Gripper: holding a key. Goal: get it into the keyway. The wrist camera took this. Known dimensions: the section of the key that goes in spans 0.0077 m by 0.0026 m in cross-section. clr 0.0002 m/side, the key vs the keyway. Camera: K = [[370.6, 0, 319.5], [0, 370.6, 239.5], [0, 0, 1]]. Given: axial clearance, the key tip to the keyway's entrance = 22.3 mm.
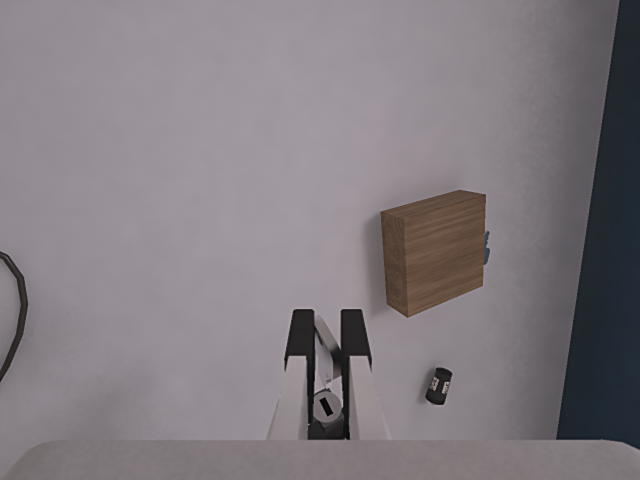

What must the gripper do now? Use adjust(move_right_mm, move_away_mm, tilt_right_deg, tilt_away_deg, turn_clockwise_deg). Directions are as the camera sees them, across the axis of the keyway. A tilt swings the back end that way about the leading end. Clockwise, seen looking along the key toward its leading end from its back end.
adjust(0.1, -0.1, 0, 0, 0)
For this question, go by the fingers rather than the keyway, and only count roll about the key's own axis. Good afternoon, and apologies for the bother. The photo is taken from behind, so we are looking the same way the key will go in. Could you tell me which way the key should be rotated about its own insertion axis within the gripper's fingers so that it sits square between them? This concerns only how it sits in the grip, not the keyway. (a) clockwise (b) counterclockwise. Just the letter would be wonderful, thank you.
a
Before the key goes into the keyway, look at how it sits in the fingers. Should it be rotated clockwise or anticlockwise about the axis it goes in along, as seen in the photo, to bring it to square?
It should be rotated clockwise.
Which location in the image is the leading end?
[325, 383]
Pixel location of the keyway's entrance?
[326, 406]
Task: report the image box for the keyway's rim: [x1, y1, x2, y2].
[319, 396, 333, 416]
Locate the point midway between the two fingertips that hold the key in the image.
[327, 337]
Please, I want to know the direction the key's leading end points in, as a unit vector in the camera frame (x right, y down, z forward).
[0.02, 0.73, 0.69]
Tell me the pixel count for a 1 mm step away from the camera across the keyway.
2.3
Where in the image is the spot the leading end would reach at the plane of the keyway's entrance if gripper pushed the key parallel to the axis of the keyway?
[325, 406]
